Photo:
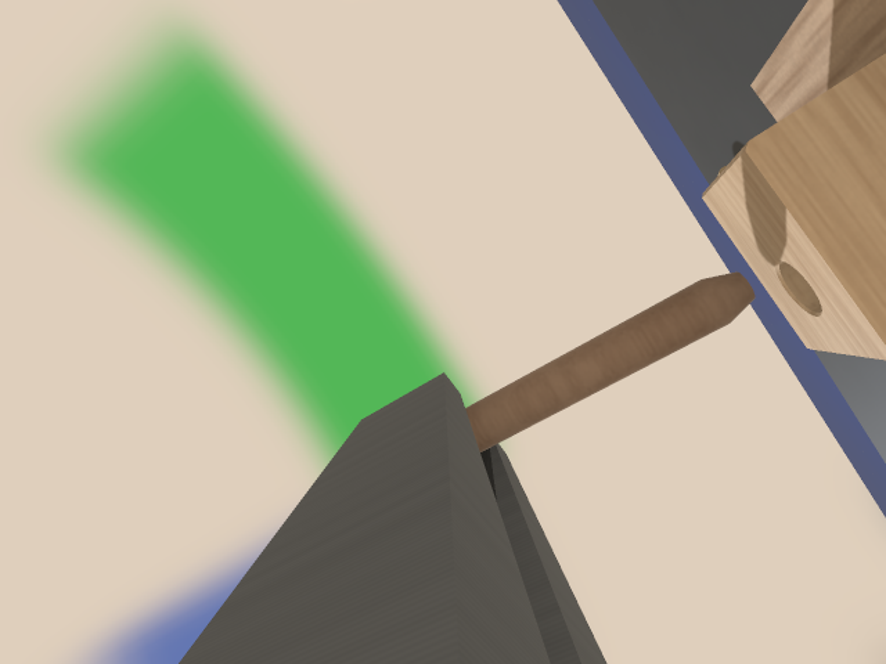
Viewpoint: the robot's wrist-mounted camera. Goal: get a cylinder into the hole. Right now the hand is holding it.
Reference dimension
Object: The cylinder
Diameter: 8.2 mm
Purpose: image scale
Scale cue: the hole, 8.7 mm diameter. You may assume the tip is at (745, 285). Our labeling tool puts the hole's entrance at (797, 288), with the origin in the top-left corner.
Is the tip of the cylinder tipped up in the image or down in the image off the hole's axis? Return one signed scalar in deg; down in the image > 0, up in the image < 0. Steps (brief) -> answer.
Tip at (745, 285)
30 mm back along its center line: (573, 376)
If it were straight, that would be at (576, 381)
The difference has a component of 5.4 px up in the image
At about 5.99 px/mm, that's 5.4 / 5.99 = 0.9 mm
Its tail end leans asin(0.9 / 30) = 2° that way, so its tip points down in the image
So: 2
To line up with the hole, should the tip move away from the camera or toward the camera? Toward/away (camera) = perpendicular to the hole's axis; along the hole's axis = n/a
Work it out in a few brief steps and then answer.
Tip at (745, 285), hole at (797, 288)
Gap along the axis ≈ 3.7 mm
Pushed straight in, it lands at (768, 272)
Its miss has a component of 13.9 px away from the camera
Scale that way ≈ 2.21 px/mm
Offset = 13.9 / 2.21 = 6.3 mm
So: toward
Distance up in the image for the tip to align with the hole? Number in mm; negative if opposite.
-4.1
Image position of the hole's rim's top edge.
(778, 263)
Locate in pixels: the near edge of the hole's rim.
(807, 283)
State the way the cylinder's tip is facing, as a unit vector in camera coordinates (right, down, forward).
[0.83, -0.50, -0.24]
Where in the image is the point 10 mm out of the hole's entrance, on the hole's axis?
(729, 325)
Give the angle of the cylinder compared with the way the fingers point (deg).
90 degrees
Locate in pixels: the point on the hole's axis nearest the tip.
(772, 302)
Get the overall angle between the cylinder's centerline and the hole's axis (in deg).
2 degrees
